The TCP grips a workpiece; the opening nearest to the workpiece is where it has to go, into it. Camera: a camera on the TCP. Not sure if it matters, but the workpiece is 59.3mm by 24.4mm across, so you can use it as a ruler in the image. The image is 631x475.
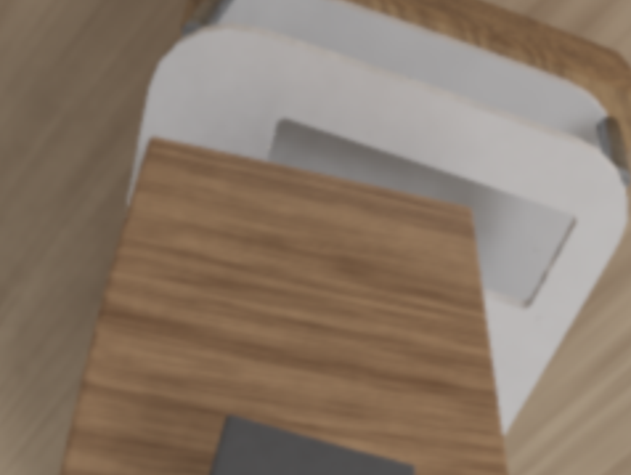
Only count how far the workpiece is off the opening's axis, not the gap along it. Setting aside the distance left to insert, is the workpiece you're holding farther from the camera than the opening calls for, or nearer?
Nearer
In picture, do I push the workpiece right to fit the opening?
Yes
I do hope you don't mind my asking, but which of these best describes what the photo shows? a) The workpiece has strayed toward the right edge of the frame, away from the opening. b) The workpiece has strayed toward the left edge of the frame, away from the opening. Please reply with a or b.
b
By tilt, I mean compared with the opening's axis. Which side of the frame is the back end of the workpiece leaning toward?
Right
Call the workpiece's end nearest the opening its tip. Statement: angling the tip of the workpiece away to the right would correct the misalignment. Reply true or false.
true
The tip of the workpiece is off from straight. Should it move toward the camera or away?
away
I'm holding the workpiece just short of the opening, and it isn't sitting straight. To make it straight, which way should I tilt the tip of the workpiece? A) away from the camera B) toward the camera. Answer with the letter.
A
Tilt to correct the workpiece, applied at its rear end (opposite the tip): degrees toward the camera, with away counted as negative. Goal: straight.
4°
